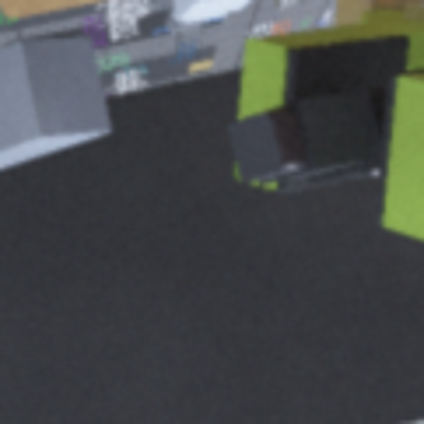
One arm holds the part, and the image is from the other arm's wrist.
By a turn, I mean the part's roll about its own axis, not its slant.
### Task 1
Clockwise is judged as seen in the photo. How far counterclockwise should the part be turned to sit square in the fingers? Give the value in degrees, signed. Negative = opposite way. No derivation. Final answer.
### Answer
-25.6
